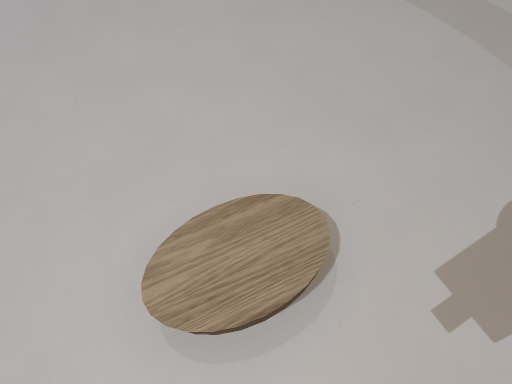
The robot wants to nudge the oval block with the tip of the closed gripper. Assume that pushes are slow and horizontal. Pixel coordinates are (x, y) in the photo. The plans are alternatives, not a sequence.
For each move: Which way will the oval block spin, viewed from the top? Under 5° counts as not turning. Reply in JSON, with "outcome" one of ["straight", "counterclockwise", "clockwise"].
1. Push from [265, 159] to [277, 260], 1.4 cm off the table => {"outcome": "clockwise"}
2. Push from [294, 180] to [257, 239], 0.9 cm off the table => {"outcome": "straight"}
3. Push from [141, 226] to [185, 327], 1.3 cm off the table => {"outcome": "counterclockwise"}
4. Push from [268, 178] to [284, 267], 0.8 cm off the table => {"outcome": "clockwise"}
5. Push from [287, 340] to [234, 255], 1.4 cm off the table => {"outcome": "straight"}
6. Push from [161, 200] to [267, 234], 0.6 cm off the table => {"outcome": "clockwise"}
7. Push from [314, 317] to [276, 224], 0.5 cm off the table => {"outcome": "counterclockwise"}
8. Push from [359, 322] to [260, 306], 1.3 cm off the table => {"outcome": "clockwise"}
